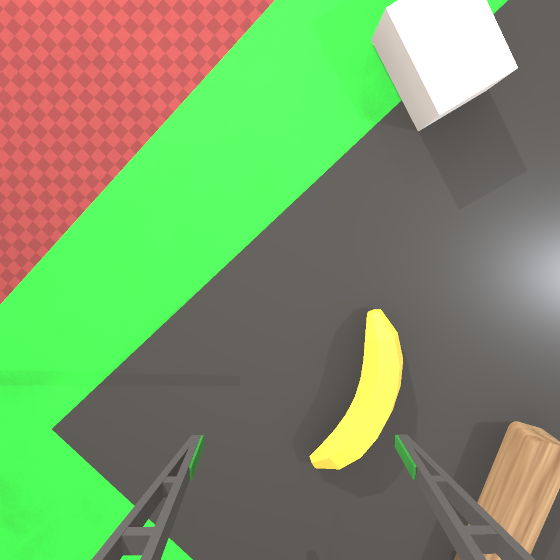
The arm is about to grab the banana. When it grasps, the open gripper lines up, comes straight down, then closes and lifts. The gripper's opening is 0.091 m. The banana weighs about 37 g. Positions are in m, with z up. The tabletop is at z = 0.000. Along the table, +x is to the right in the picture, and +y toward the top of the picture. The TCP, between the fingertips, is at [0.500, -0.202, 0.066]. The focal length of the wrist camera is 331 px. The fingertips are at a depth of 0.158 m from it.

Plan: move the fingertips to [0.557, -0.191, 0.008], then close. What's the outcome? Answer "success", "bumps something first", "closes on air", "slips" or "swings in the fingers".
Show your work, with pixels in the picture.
Open fingertips: [311, 371] and [451, 371]
Their height above the table: 0.008 m
Way in: clear.
The fingers overlap it by 0.015 m from their tips.
Width at the pads: 0.025 m
Once gripped, the pads press on it about 5° from head-on.
Weight: about 37 g
Center of mass: [366, 400], 0.021 m horizontally from the middle of where it's gripped
The pads can hold that.
Answer: success

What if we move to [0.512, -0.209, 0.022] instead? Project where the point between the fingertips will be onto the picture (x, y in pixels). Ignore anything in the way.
[314, 407]

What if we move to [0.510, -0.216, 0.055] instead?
[316, 454]

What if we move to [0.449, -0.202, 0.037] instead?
[205, 410]

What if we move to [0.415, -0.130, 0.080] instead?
[93, 299]

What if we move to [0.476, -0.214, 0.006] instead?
[256, 403]

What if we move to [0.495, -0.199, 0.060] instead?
[287, 429]

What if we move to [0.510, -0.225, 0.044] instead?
[314, 457]
